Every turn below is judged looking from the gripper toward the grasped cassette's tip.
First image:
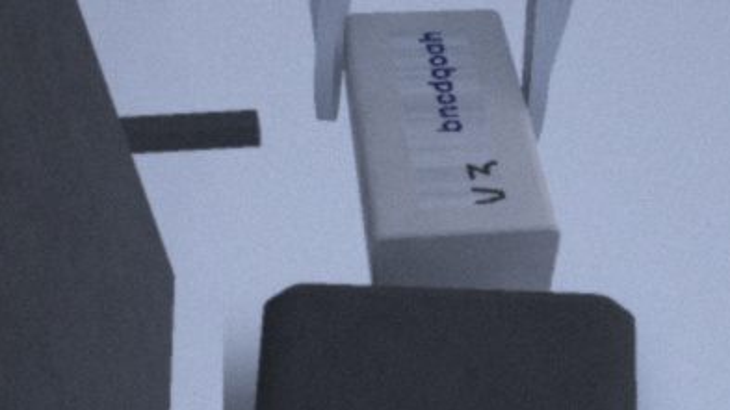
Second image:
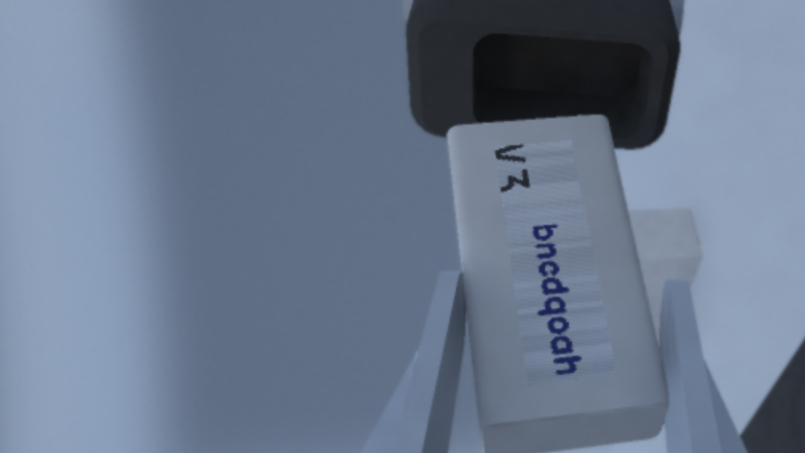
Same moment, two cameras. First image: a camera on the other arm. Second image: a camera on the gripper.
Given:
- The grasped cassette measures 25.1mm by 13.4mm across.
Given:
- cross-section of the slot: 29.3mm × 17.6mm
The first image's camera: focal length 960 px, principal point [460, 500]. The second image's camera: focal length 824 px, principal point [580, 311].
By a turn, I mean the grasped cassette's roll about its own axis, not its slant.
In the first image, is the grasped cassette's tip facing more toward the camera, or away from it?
Toward
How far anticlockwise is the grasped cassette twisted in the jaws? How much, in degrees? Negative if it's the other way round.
-2
